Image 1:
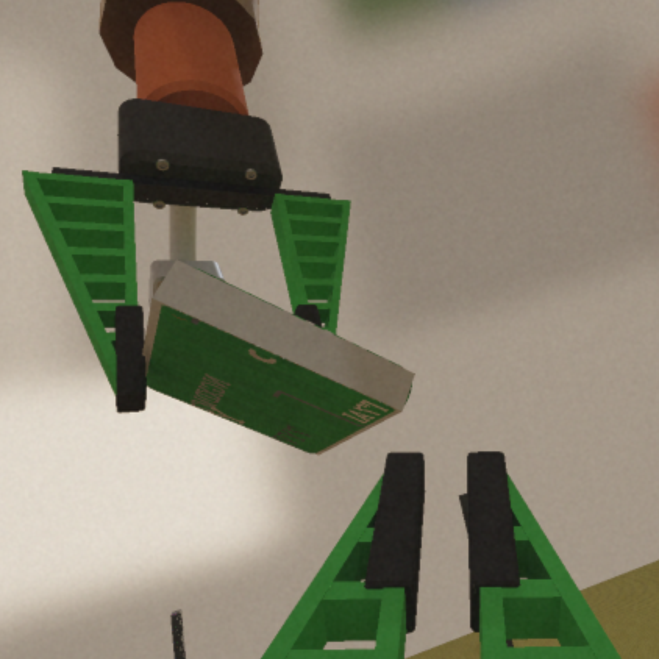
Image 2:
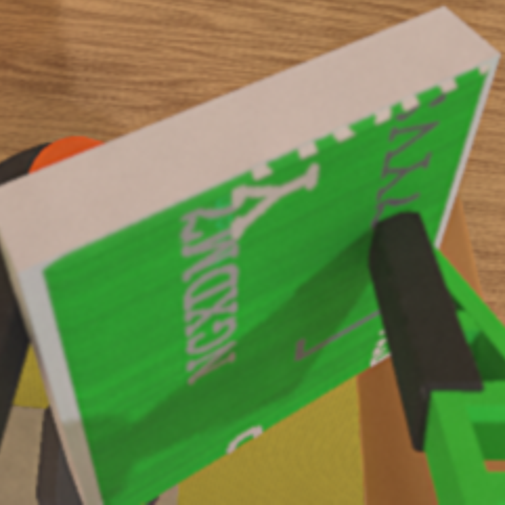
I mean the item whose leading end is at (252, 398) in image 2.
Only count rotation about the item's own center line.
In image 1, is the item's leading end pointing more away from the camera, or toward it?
Toward
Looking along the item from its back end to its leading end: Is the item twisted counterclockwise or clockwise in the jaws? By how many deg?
Counterclockwise, 29 degrees
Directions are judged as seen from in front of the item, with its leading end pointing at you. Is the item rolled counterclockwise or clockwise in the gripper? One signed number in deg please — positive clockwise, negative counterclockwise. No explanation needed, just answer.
29
